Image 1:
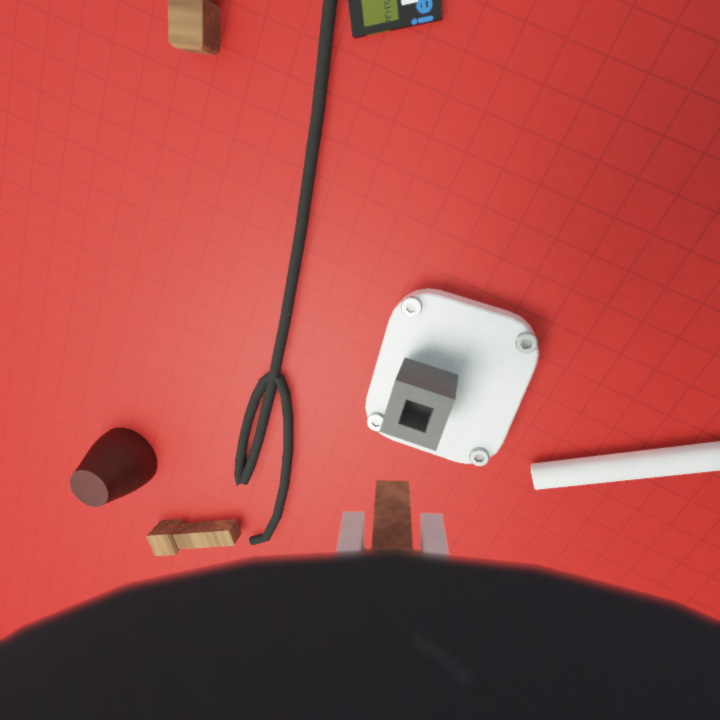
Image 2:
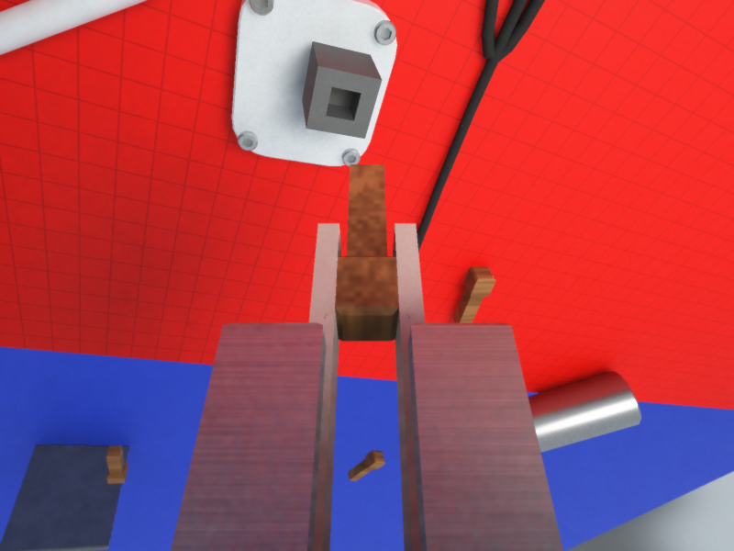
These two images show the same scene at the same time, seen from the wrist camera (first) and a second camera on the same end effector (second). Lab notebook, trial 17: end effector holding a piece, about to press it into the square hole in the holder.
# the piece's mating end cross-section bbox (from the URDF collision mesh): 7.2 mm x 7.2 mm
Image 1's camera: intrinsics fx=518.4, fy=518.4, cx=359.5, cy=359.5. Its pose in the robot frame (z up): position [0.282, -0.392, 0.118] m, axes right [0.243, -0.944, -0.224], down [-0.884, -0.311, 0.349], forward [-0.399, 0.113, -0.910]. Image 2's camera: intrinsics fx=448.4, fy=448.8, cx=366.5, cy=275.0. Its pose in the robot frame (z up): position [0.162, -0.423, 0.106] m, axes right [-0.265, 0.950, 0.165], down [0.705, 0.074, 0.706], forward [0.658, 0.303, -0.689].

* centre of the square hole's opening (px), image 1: (415, 416)
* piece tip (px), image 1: (392, 494)
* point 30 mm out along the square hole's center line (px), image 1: (399, 474)
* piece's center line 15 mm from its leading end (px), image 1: (392, 533)
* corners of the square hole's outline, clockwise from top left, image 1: (406, 399), (433, 408), (425, 432), (398, 423)
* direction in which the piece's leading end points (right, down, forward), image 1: [0.06, -0.25, 0.97]
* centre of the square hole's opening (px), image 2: (343, 104)
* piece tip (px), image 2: (367, 176)
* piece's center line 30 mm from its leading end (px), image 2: (367, 286)
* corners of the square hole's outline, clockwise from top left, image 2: (332, 87), (361, 93), (353, 121), (325, 116)
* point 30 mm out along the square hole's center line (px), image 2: (359, 162)
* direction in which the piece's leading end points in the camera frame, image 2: [0.00, -0.79, 0.62]
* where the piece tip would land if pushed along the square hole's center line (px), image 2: (344, 102)
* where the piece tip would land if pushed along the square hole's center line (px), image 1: (414, 418)

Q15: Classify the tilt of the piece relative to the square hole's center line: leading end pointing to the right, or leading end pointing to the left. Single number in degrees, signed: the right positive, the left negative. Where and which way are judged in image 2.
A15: 10.7

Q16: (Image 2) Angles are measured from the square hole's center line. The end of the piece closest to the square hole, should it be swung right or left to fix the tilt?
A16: It should be swung left.

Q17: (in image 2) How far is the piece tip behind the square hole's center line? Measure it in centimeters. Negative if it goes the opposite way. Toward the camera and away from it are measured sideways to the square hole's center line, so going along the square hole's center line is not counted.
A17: -0.06

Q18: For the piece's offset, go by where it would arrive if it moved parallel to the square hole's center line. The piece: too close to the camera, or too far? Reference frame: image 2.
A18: Too close

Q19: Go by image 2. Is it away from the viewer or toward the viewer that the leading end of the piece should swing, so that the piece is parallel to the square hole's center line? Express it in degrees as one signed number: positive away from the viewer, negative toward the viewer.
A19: 4.0

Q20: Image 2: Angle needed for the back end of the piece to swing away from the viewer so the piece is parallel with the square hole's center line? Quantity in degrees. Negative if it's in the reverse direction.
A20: -4.0

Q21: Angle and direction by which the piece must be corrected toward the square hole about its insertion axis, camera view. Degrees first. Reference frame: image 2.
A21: 16.1° clockwise

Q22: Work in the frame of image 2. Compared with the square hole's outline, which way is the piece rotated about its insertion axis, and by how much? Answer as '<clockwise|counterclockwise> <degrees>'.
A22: counterclockwise 16.1

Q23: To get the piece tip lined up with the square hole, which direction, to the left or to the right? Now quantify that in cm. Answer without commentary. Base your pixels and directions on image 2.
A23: left, 0.06 cm

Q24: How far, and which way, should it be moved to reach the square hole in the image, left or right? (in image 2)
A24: 0.6 mm left
